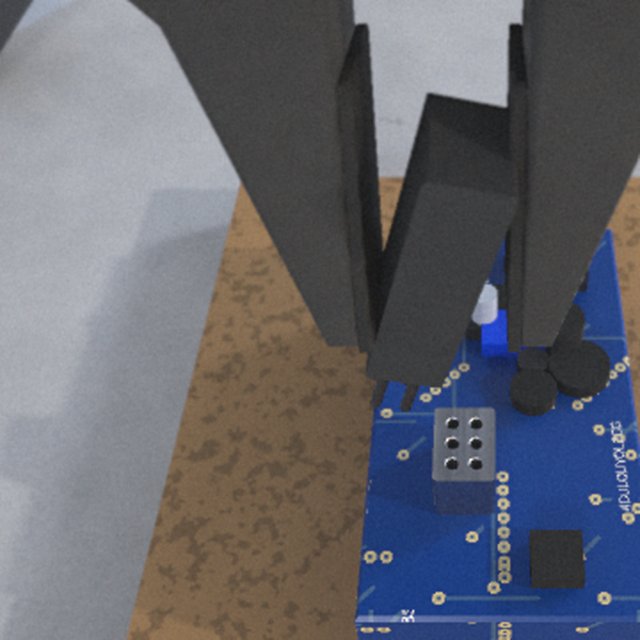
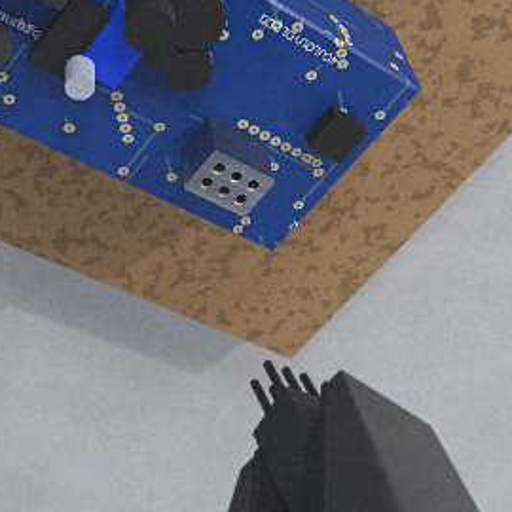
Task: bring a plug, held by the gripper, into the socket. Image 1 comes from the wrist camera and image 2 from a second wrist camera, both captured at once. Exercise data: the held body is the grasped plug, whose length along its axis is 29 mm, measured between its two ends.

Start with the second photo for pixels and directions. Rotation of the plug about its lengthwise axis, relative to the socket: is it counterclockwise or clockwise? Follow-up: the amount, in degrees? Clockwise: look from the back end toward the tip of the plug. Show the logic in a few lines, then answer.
Across its tip, its midline runs from [270, 391] to [287, 367]
Matched to the socket, that would run from [270, 391] to [287, 367]
So it's rolled about 0°
So: 0 degrees
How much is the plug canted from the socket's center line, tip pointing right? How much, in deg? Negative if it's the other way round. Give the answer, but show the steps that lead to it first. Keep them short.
Tip at [279, 379]
10 mm back along its center line: [313, 443]
If it were straight, that would be at [293, 458]
The difference has a component of 22.2 px right
At about 10.05 px/mm, that's 22.2 / 10.05 = 2.2 mm
Its back end leans asin(2.2 / 10) = 13° that way, so its tip points left
So: -13
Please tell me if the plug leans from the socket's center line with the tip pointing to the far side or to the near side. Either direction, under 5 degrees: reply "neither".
Far side
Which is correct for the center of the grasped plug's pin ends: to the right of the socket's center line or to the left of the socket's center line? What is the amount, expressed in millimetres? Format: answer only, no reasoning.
Right, 1.6 mm
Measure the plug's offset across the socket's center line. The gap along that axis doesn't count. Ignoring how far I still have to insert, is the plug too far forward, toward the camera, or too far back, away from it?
It's too far back.
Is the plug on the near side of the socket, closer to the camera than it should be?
No
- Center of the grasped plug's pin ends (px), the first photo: [392, 379]
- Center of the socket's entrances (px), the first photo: [464, 443]
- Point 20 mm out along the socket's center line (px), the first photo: [461, 325]
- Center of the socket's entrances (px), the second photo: [230, 184]
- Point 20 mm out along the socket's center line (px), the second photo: [250, 305]
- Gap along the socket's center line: 22.2 mm
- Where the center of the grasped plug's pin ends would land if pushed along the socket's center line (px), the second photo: [253, 239]
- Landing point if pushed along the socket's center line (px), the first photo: [407, 508]
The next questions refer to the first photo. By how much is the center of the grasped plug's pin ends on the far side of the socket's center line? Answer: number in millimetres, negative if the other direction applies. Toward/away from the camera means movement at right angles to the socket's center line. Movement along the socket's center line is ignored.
-7.3
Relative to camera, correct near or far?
Far
